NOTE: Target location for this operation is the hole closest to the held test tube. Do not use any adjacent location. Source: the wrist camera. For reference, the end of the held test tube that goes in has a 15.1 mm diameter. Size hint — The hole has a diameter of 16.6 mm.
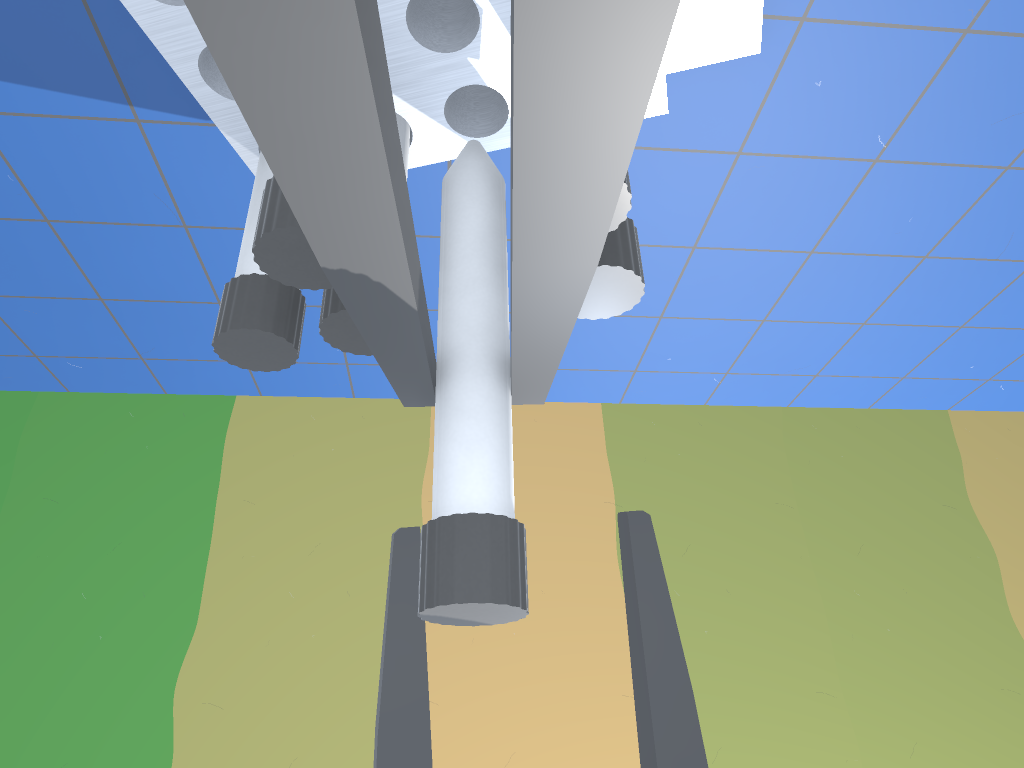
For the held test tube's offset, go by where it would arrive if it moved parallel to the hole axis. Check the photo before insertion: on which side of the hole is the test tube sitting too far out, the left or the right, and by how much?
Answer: The left, 1 mm
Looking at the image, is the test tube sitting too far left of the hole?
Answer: Yes
